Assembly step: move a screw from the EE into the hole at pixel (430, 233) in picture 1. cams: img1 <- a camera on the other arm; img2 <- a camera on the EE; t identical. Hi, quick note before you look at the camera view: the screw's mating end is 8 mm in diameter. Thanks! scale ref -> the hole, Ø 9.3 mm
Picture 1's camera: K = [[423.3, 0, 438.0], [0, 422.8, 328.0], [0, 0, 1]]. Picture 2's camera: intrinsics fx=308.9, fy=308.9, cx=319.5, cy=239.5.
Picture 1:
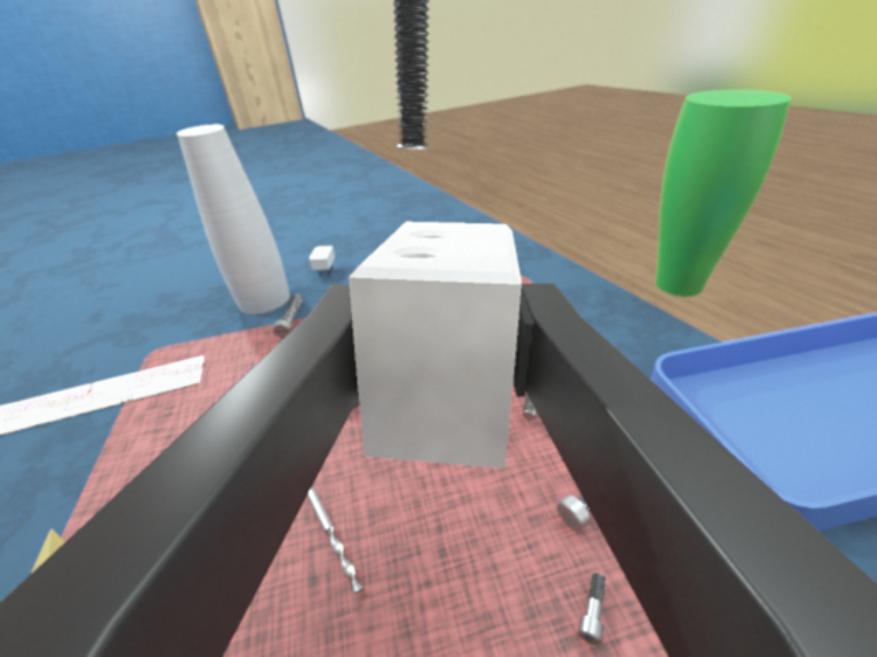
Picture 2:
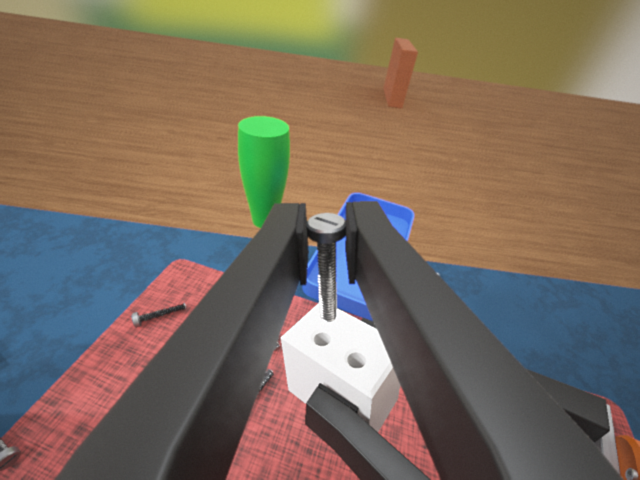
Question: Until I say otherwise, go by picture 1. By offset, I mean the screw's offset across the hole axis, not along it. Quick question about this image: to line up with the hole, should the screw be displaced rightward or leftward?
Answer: It should be displaced rightward.
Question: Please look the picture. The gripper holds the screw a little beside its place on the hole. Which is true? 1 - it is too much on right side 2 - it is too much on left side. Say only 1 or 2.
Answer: 2
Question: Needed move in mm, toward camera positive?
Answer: -6.5 mm
